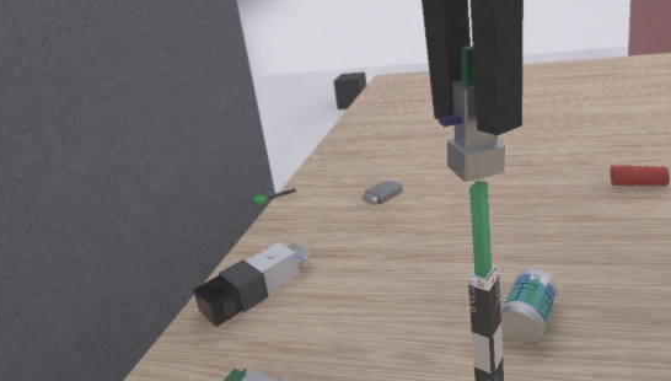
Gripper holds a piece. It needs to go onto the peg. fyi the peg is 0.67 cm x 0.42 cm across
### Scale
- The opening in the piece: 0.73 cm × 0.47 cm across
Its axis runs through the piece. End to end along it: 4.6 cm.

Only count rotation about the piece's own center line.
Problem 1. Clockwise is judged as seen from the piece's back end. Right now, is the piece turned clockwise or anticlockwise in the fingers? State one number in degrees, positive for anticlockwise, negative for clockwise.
-16

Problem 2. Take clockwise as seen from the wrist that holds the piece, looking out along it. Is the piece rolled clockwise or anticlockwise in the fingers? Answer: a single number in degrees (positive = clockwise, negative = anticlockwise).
16

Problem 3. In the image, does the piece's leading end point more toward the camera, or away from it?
away
